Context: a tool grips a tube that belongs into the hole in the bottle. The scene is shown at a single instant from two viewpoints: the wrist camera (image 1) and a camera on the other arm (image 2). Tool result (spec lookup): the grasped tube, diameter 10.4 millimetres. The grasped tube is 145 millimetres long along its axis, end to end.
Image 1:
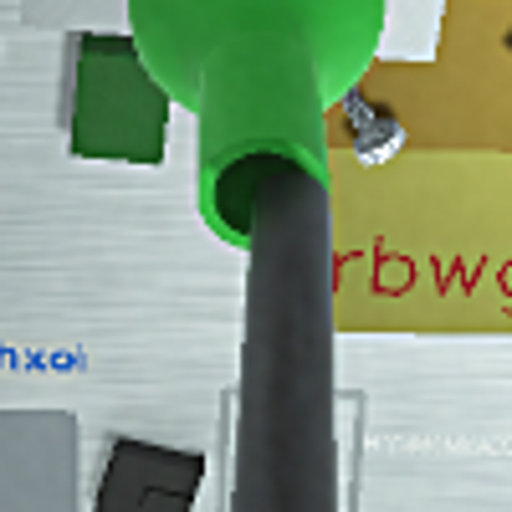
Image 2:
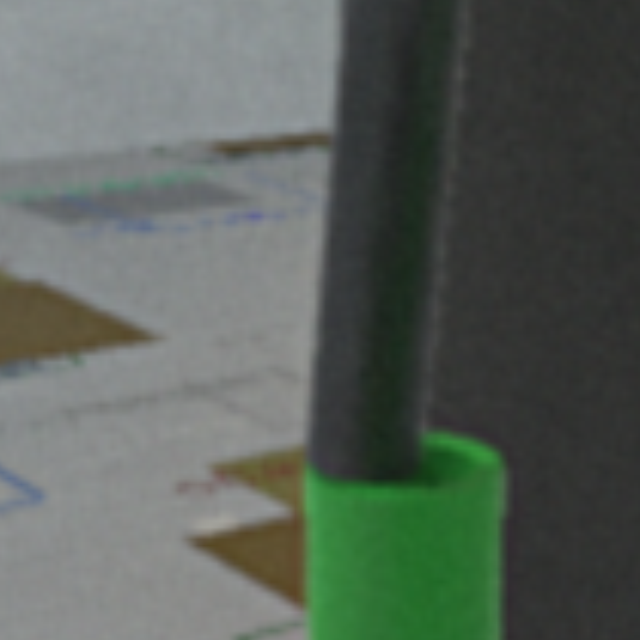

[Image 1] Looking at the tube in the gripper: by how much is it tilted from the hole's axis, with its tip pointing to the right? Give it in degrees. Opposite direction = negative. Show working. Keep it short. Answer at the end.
Tip at (291, 206)
50 mm back along its center line: (286, 415)
If it were straight, that would be at (306, 452)
The difference has a component of 18.5 px to the left
At about 9.49 px/mm, that's 18.5 / 9.49 = 1.9 mm
Its back end leans asin(1.9 / 50) = 2° that way, so its tip points to the right
=> 2
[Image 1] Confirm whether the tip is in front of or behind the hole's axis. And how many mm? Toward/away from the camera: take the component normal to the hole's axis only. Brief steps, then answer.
Image 1: tip at (291, 206), hole at (263, 195)
Image 2: tip at (362, 460), hole at (404, 464)
Let g be the gap along the axis, d the offset away from image 1's camera, and s the offset to the right in image 1
s ≈ 3.5 mm
In image 1 it looks 1.6 mm out along the axis: 0.52 g + 0.86 d - 0.01 s = 1.6
In image 2 it looks 0.3 mm out along the axis: 0.94 g + 0.26 d - 0.21 s = 0.3
Solving: g = 0.7 mm, d = 1.5 mm
=> 1.5 mm behind
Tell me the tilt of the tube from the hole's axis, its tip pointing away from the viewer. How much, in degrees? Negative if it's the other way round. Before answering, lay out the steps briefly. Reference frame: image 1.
If it were straight, the tube would be seen about 32° from end-on
It's seen about 26° from end-on
Its back end leans 32 - 26 = 6° toward the viewer, so its tip points away from the viewer
=> 6
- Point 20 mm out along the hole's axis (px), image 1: (266, 281)
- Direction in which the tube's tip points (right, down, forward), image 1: [0.09, -0.44, 0.89]
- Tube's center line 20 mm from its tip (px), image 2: (383, 246)
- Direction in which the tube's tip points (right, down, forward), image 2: [-0.15, 0.92, 0.36]
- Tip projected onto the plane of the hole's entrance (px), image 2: (363, 468)
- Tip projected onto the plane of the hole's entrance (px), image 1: (291, 204)
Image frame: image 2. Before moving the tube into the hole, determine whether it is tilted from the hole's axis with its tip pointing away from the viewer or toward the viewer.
Away
